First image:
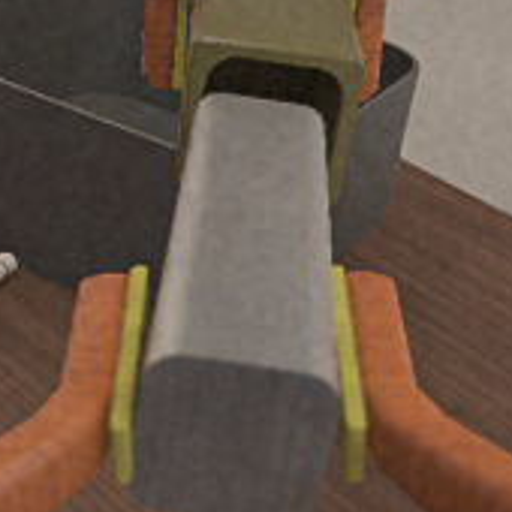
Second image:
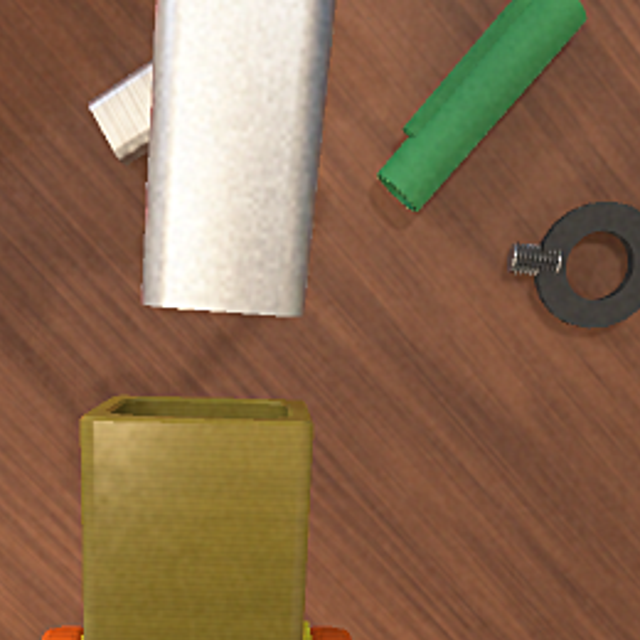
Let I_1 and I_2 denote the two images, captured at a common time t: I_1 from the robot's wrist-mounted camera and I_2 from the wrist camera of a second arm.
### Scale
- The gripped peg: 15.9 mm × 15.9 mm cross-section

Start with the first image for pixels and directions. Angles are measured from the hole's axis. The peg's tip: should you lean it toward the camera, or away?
toward
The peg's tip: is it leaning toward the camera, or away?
away
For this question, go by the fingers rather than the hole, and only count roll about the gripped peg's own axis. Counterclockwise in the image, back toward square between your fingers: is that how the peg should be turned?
Yes
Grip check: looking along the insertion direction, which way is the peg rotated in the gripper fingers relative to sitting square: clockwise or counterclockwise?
Clockwise
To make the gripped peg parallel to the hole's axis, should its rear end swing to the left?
no
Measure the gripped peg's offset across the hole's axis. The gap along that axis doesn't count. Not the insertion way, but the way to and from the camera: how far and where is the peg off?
0.7 mm too close to the camera
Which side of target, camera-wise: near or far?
Near.
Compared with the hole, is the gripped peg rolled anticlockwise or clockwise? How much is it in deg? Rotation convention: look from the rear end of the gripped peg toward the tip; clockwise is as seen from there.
0°
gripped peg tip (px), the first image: [253, 158]
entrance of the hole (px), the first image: [267, 127]
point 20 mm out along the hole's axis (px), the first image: [271, 201]
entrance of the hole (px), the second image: [202, 407]
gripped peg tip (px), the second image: [224, 306]
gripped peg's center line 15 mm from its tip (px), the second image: [236, 145]
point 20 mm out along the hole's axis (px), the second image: [206, 203]
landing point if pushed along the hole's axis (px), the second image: [221, 407]
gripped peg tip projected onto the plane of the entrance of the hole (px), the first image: [252, 122]
